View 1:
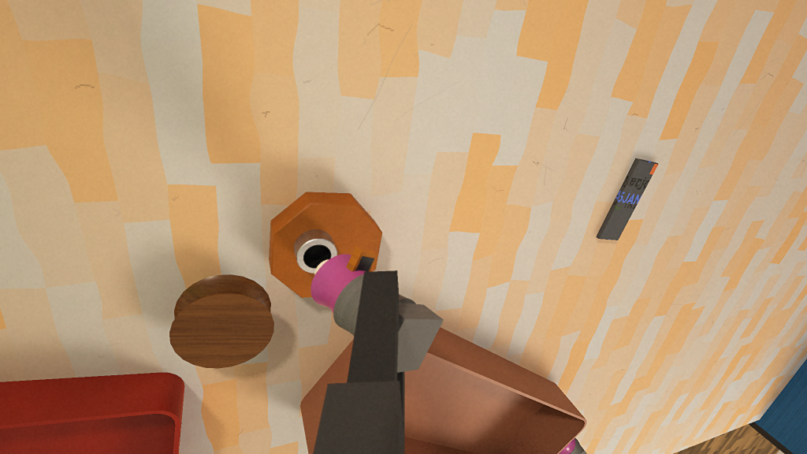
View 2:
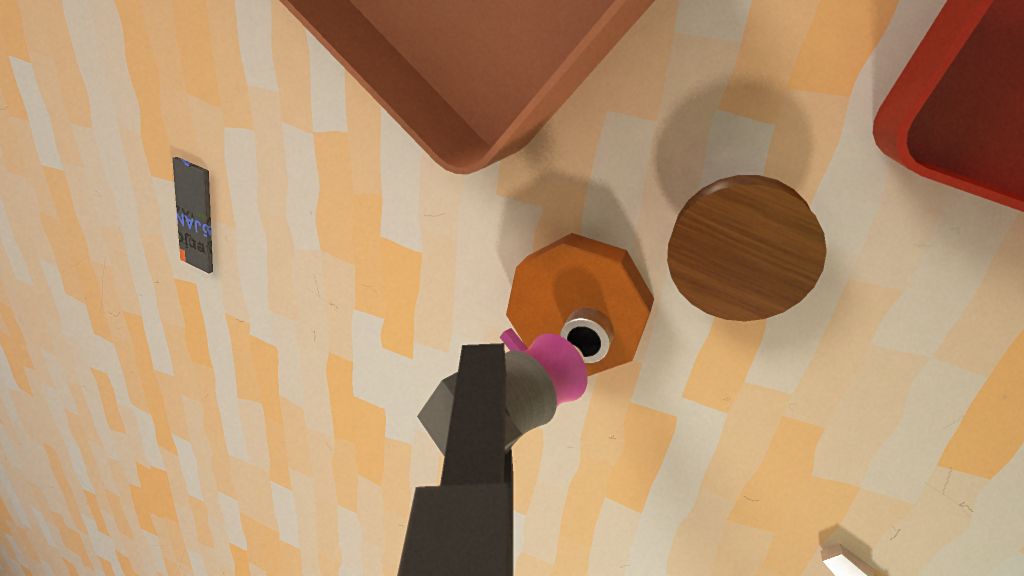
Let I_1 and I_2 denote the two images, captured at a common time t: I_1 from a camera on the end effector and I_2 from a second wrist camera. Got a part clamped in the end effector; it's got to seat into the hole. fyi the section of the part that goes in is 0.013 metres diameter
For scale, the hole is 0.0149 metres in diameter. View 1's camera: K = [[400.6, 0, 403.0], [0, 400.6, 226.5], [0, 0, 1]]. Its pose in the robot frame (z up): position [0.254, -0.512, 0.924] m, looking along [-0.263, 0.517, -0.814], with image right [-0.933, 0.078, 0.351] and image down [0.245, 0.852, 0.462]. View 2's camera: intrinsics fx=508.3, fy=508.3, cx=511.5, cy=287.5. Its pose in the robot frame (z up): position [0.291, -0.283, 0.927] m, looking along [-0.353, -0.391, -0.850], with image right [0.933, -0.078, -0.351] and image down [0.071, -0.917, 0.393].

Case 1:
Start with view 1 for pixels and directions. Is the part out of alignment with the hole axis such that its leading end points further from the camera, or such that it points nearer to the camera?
nearer

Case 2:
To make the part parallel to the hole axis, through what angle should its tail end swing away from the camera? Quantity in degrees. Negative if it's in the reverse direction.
-6

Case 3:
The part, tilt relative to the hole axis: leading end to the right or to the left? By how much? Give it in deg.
left, 20°

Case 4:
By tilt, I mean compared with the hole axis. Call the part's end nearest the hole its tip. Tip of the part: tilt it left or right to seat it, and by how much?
Right by 20°

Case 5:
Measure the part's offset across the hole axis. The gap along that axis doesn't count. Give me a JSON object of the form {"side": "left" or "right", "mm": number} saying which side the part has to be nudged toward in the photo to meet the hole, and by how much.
{"side": "left", "mm": 1.6}
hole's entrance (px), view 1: (317,256)
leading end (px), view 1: (325,270)
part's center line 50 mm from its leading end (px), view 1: (389,326)
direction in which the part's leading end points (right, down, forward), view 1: [-0.67, -0.40, 0.63]
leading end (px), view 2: (571,358)
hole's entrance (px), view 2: (583,341)
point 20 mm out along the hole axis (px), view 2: (572,366)
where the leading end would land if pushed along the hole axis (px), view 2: (580,341)
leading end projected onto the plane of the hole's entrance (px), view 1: (320,255)
